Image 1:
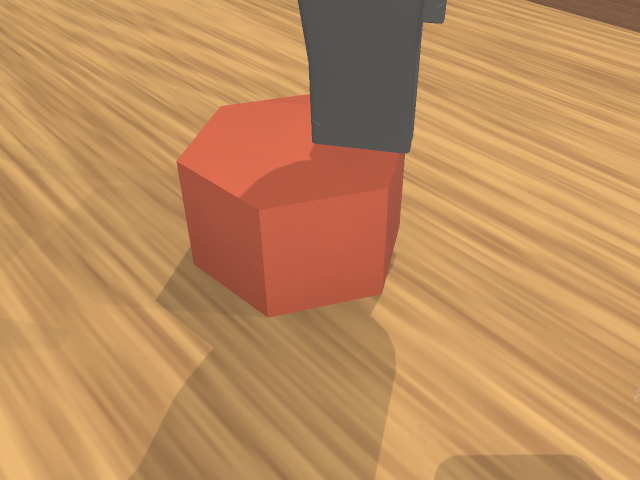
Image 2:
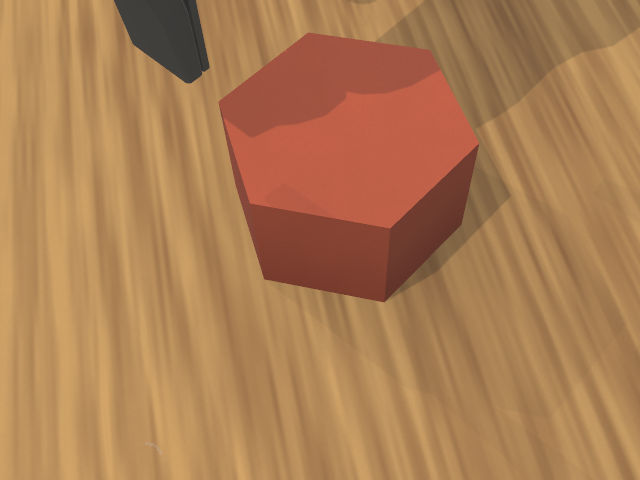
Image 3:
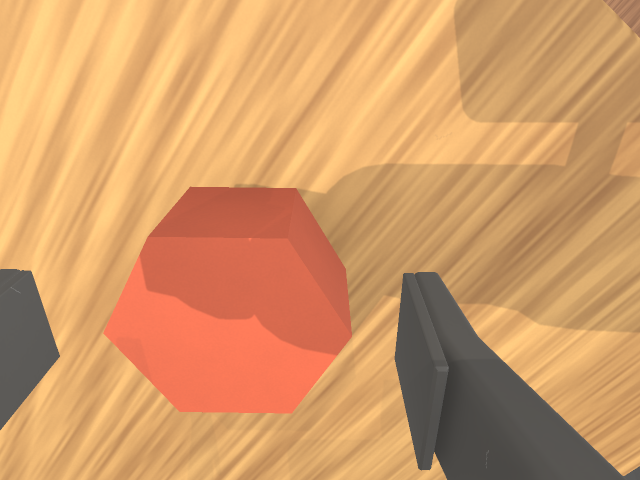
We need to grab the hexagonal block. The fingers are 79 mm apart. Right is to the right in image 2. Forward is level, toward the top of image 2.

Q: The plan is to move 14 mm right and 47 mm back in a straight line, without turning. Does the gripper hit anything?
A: No.
